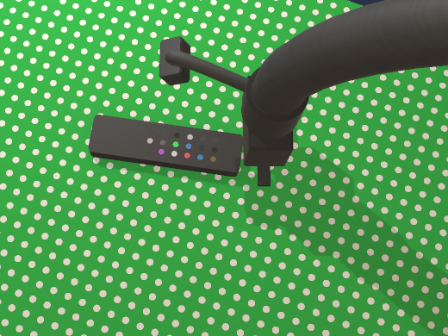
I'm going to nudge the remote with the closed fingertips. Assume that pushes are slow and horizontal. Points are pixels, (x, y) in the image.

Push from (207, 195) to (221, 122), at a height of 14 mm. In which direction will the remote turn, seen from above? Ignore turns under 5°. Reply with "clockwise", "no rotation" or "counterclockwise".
counterclockwise
